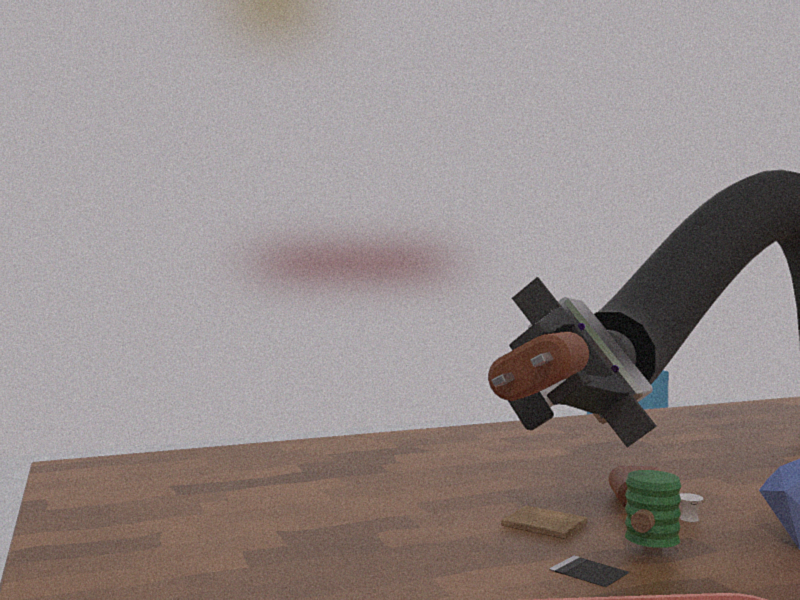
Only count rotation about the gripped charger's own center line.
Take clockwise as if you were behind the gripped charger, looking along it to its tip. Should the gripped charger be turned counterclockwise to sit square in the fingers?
No
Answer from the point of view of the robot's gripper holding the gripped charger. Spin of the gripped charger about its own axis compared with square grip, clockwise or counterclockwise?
Counterclockwise
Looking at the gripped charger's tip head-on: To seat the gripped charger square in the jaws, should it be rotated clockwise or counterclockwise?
Counterclockwise
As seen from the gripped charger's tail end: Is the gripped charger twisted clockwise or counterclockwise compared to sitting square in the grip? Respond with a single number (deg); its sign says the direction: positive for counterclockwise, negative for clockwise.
11
